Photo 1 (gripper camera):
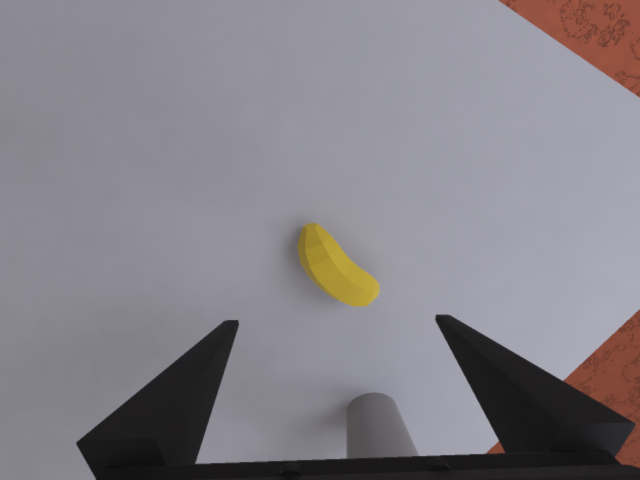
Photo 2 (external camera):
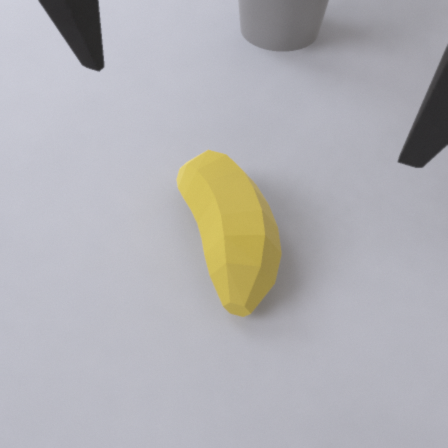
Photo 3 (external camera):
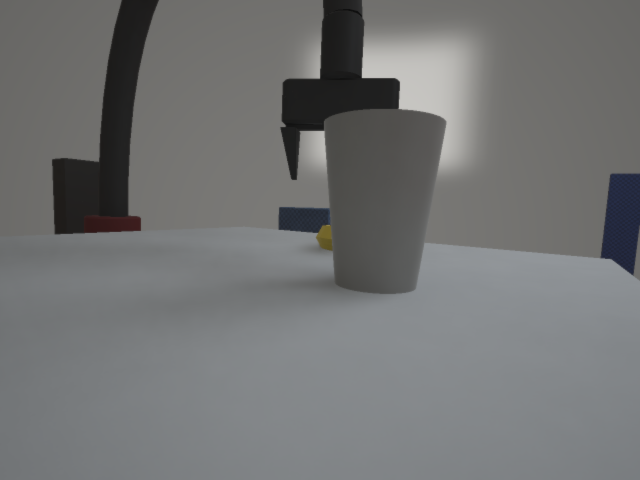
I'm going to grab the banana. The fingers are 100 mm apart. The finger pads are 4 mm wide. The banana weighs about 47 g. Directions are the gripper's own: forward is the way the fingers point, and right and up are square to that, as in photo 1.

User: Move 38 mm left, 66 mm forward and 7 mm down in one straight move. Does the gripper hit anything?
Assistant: Yes

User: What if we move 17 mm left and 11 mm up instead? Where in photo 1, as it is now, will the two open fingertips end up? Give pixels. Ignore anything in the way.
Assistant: (200, 304) and (404, 299)

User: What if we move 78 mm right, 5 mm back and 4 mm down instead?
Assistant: (393, 331) and (591, 326)

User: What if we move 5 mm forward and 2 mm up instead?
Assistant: (240, 313) and (431, 308)
